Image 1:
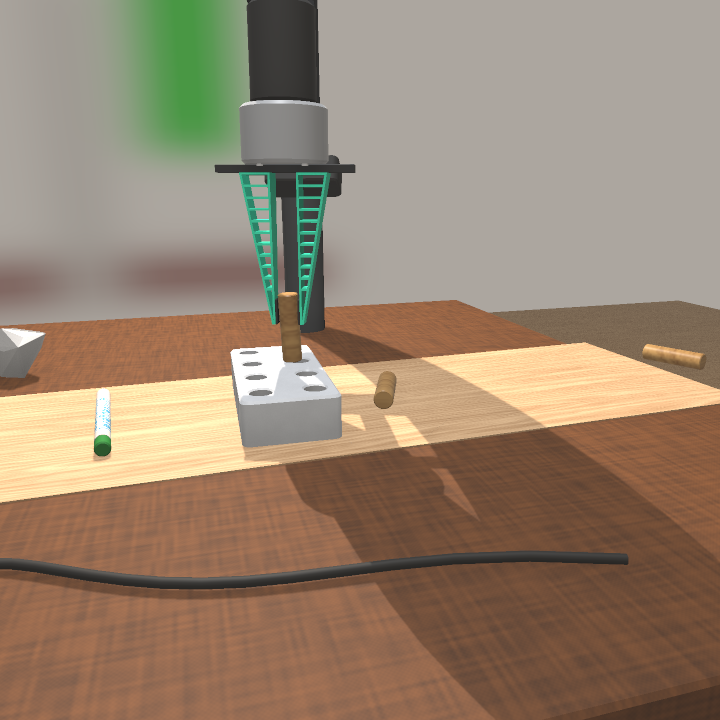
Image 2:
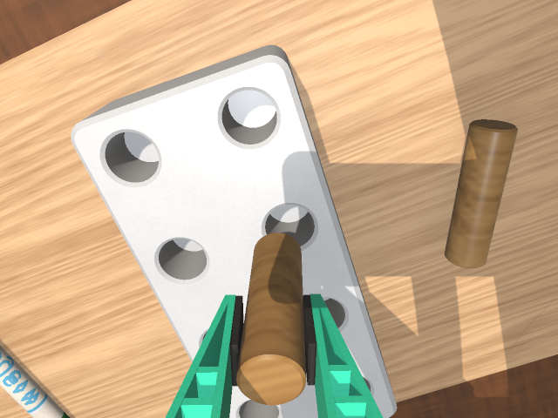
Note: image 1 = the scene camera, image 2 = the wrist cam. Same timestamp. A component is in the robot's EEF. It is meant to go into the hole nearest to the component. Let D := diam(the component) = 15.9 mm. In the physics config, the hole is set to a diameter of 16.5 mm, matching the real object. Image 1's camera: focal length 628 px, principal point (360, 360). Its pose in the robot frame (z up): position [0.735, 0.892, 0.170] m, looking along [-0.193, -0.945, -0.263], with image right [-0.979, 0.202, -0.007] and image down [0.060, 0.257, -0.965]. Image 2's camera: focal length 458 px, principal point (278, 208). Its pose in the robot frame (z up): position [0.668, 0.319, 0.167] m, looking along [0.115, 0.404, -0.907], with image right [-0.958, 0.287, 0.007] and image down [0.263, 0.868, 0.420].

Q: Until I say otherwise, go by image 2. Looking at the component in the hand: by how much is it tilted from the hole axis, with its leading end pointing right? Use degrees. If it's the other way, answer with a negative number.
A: 1.8
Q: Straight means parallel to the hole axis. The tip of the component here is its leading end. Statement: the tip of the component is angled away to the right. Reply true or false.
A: true
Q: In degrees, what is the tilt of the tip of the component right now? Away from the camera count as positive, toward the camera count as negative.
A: -1.9°
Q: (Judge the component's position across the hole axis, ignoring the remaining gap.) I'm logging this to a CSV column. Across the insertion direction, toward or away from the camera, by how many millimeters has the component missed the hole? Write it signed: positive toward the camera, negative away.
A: -7.6
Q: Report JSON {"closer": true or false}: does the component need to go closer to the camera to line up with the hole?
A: {"closer": true}
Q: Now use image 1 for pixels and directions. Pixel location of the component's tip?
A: (292, 360)
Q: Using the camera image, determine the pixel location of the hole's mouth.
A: (299, 360)
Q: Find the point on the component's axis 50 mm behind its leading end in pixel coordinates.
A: (288, 300)
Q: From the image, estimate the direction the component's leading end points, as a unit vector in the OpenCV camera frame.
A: [0.04, 0.96, 0.29]
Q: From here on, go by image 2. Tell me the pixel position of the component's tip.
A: (277, 252)
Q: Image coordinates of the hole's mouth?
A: (289, 228)
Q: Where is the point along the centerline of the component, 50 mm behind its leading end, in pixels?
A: (272, 365)
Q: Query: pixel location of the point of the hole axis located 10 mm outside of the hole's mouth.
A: (290, 243)
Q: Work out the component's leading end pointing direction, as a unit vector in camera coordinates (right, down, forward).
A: [0.02, -0.45, 0.89]
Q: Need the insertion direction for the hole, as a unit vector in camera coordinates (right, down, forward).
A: [-0.01, -0.42, 0.91]
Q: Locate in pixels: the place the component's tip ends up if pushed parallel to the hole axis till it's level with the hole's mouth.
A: (277, 249)
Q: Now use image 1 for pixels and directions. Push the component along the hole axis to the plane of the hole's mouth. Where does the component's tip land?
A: (292, 362)
